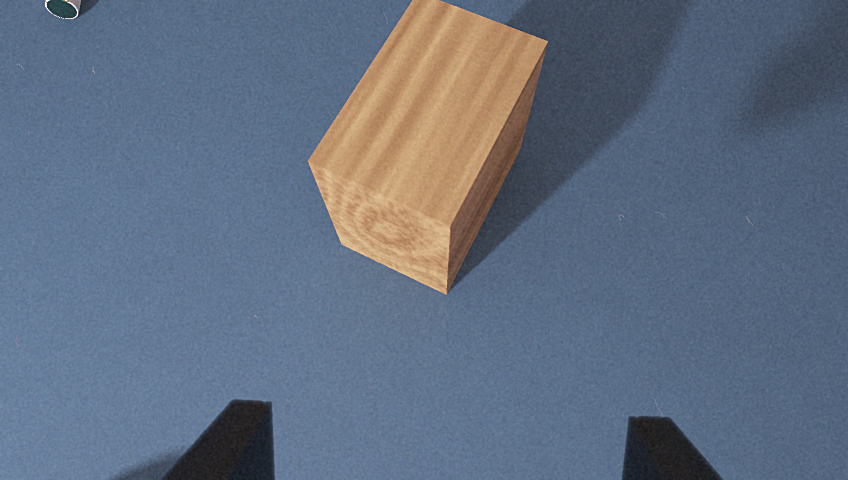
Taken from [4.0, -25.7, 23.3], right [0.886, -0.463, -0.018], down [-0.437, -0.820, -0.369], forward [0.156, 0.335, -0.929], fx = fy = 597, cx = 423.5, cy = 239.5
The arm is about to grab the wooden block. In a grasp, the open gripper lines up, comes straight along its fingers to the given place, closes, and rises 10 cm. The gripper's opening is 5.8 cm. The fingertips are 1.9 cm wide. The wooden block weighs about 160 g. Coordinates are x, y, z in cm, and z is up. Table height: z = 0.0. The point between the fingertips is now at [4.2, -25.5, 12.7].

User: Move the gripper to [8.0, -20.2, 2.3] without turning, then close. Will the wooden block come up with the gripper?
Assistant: No.
